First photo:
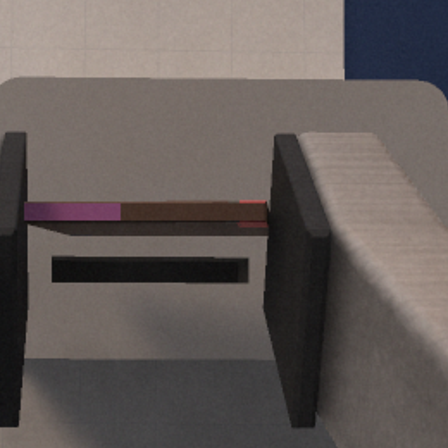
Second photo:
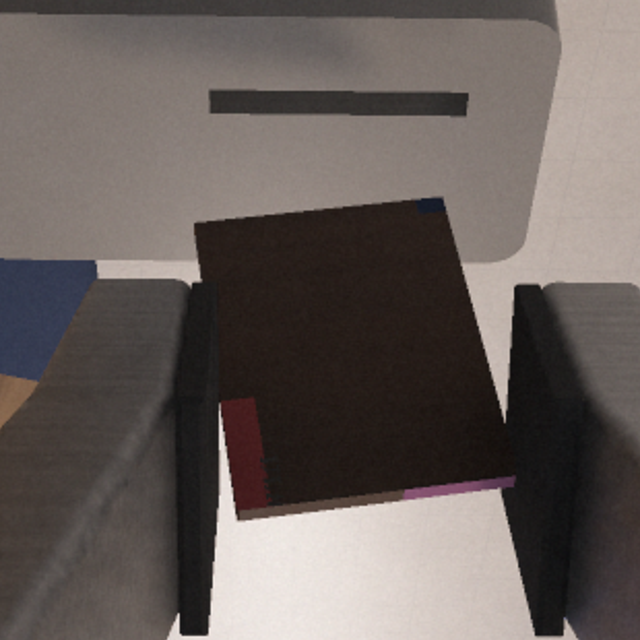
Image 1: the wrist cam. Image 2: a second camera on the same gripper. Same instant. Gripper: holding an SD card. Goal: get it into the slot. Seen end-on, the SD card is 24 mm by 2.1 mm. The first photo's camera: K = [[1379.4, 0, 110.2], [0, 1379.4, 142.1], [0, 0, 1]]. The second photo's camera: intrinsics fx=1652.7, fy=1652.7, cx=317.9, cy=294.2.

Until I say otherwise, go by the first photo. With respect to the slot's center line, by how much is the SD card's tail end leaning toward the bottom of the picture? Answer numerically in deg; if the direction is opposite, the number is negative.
1

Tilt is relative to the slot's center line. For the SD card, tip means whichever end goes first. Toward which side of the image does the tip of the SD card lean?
Right

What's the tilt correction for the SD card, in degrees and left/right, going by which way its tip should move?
9° left

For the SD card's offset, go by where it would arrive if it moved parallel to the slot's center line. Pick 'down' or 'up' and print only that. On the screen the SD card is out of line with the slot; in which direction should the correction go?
down
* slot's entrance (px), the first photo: [150, 269]
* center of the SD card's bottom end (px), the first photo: [170, 227]
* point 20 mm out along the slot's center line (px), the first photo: [159, 263]
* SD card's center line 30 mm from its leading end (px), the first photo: [144, 213]
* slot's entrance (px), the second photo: [338, 103]
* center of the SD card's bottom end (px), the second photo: [318, 215]
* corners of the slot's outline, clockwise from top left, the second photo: [208, 89], [469, 92], [466, 116], [209, 113]
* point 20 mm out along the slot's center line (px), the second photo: [341, 263]
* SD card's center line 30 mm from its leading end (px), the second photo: [374, 478]
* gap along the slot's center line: 10.3 mm
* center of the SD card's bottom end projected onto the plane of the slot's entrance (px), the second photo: [318, 136]
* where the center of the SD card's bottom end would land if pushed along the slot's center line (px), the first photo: [165, 232]
